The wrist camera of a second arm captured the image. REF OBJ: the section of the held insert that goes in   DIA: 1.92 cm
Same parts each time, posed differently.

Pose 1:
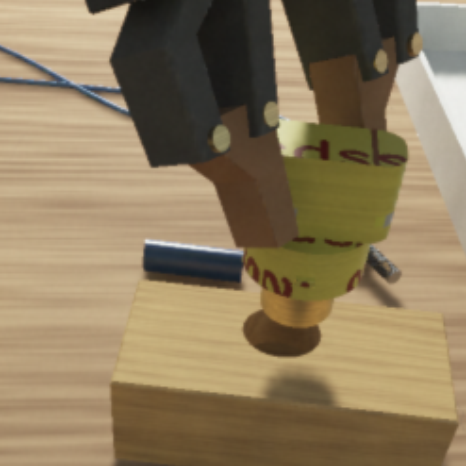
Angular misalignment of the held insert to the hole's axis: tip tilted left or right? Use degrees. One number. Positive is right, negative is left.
0
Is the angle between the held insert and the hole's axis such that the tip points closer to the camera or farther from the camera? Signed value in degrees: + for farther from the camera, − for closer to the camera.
0
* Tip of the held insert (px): (295, 305)

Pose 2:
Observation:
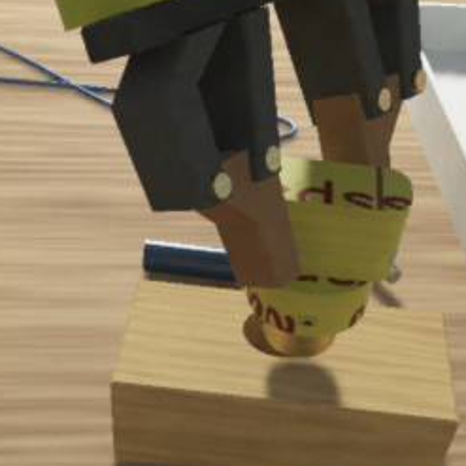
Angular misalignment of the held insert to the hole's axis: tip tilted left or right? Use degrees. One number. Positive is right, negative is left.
-1
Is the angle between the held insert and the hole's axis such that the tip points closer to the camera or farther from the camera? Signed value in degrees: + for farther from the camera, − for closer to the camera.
3
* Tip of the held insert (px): (298, 333)

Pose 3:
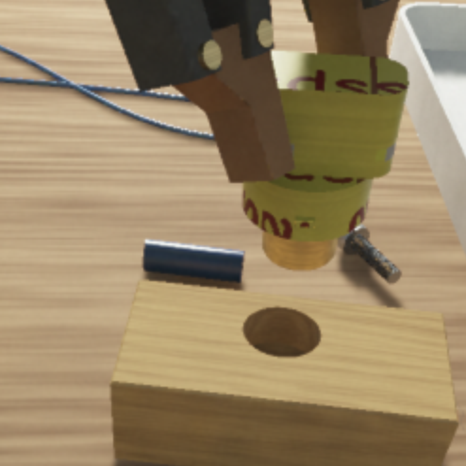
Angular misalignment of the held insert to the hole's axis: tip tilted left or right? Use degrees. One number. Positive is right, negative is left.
2
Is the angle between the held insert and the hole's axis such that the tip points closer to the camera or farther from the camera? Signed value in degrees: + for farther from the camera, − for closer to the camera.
3
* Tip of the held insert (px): (298, 248)

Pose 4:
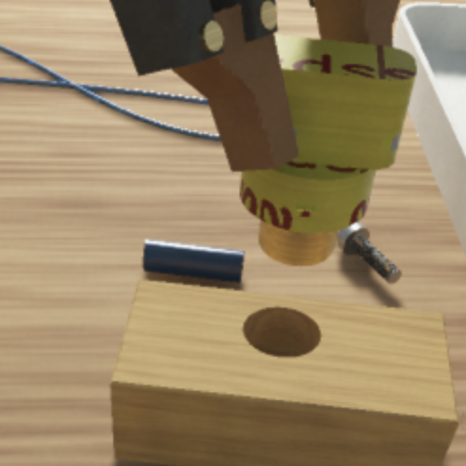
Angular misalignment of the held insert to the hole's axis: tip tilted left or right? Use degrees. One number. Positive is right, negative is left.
0
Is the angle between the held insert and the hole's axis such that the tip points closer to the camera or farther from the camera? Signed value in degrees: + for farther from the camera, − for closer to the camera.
0
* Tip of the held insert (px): (295, 244)

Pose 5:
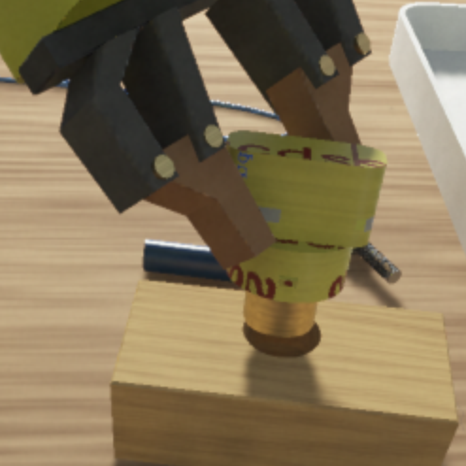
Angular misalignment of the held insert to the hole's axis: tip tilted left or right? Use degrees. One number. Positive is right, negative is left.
-1
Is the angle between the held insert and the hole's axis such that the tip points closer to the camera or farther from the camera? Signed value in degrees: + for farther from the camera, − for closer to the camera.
-10
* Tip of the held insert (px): (277, 320)

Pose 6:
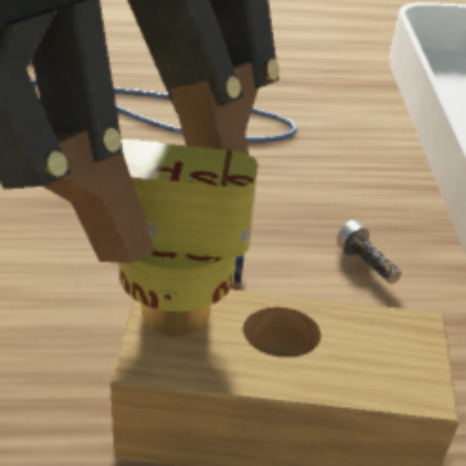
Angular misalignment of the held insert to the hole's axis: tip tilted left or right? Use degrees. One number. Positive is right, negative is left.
0
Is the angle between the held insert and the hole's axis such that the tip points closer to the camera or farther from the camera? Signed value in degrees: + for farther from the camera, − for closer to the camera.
0
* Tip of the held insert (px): (175, 314)

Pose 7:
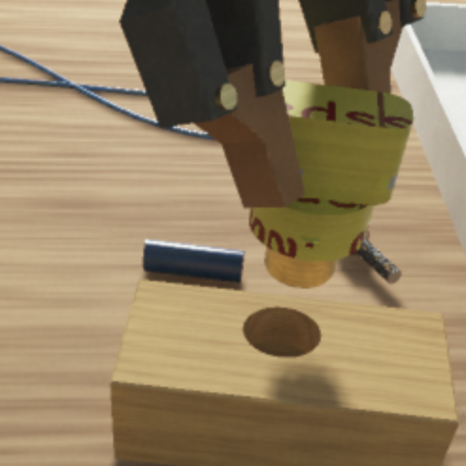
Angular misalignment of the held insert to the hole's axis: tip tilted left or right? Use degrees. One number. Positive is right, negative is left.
-1
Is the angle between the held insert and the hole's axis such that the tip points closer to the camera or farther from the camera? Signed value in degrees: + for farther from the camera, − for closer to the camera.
2
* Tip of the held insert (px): (299, 267)

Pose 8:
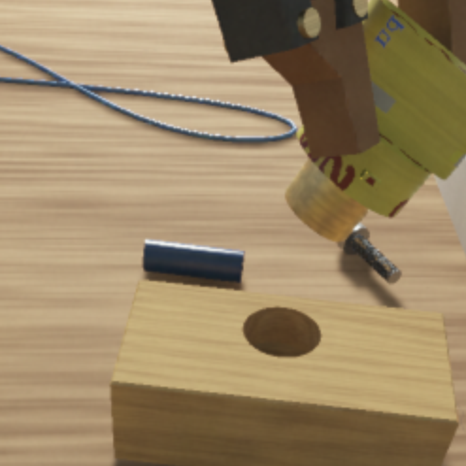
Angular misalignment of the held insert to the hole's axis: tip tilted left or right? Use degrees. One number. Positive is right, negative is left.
-28
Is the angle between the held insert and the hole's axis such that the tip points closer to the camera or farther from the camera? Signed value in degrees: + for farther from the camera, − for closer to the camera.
-11
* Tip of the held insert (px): (314, 216)
